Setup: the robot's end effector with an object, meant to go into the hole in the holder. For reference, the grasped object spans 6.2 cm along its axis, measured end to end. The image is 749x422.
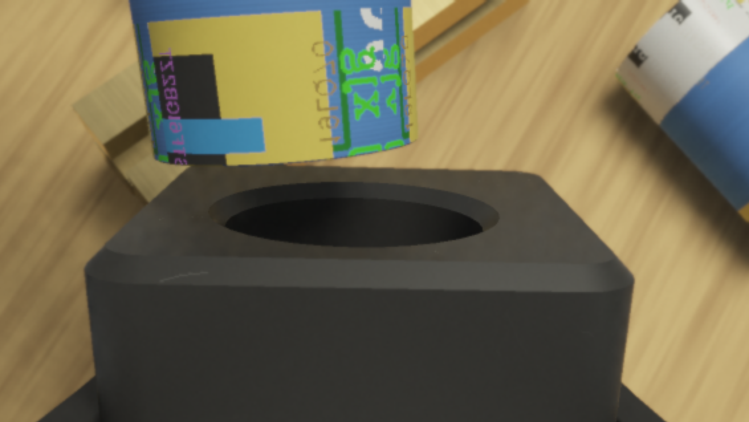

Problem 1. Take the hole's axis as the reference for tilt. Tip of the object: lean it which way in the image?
Left
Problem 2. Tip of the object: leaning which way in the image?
Right
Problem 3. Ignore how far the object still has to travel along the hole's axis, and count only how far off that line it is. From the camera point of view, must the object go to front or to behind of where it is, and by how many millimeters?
To behind, 1 mm
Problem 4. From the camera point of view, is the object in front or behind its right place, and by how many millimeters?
In front, 1 mm
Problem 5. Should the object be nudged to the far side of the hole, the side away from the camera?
Yes
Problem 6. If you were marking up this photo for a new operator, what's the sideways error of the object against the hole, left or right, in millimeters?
Left, 9 mm
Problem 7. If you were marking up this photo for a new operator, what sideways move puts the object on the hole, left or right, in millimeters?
Right, 9 mm
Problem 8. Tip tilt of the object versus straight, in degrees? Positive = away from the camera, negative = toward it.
-2°
